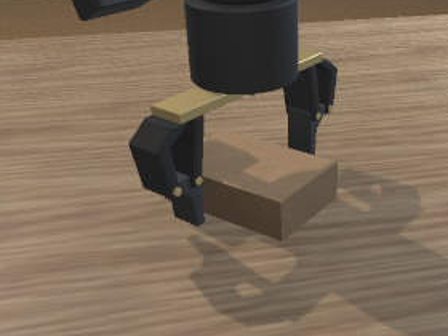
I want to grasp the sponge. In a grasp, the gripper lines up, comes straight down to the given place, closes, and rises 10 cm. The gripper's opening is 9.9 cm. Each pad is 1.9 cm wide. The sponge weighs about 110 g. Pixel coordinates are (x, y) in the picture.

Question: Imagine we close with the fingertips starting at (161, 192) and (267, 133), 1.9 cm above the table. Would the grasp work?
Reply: Yes
